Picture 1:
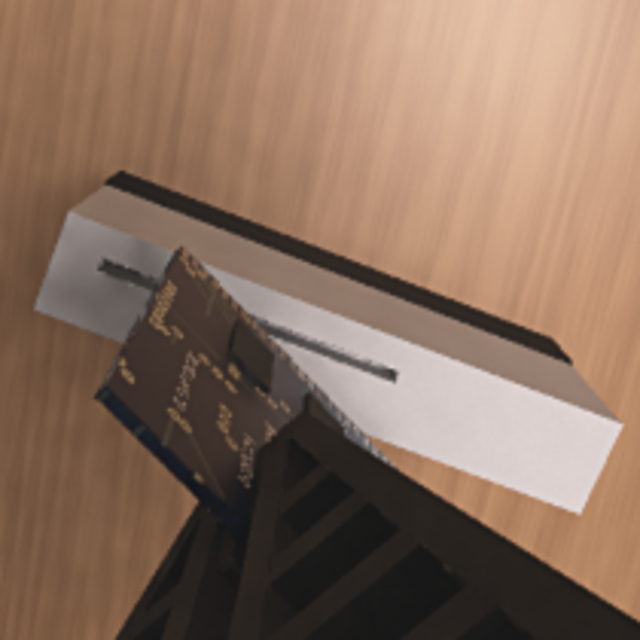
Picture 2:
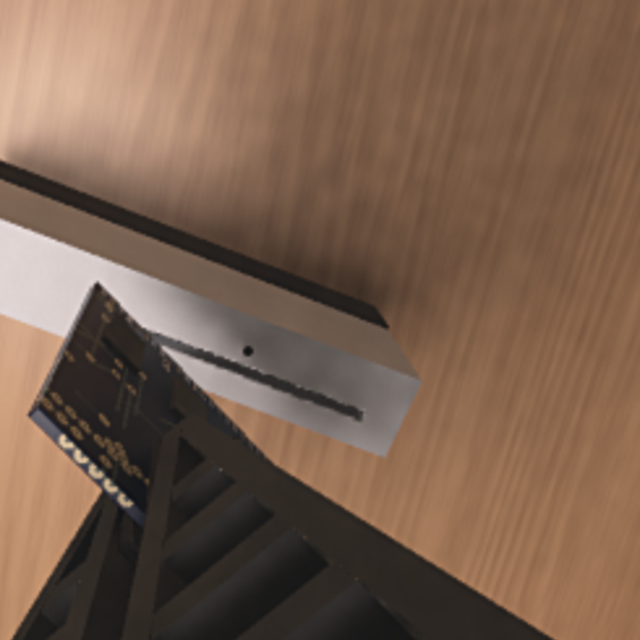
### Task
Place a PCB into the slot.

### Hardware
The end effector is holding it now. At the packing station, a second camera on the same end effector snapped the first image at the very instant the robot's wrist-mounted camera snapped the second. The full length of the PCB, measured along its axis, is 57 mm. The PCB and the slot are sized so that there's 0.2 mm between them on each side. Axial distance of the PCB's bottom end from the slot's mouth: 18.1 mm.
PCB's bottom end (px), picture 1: (299, 374)
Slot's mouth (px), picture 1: (250, 322)
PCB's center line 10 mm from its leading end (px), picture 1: (299, 399)
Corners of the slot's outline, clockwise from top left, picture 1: (104, 260), (397, 371), (392, 382), (99, 271)
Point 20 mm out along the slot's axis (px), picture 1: (244, 359)
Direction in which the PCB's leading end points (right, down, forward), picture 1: [0.00, -0.22, 0.98]
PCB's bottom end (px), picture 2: (197, 390)
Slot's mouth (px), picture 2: (239, 369)
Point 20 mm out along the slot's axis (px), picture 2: (244, 411)
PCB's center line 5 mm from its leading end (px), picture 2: (197, 401)
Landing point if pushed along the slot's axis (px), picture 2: (197, 355)
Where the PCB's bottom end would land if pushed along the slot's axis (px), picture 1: (299, 339)
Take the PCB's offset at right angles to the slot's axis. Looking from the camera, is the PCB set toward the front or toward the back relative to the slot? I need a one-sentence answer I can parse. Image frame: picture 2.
It is set toward the front.
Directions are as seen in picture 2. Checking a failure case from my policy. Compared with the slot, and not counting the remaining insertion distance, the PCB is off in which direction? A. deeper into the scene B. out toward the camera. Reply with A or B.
B
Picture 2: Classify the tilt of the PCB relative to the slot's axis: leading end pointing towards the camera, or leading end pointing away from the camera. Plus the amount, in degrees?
Away, 1°
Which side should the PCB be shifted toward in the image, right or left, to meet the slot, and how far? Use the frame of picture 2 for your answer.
Right, 8 mm
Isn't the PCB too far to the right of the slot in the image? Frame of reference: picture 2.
No
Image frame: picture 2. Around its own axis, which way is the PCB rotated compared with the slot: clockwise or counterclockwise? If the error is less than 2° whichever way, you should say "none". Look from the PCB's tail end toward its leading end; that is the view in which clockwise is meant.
Clockwise
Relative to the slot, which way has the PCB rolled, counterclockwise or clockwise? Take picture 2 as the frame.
Clockwise
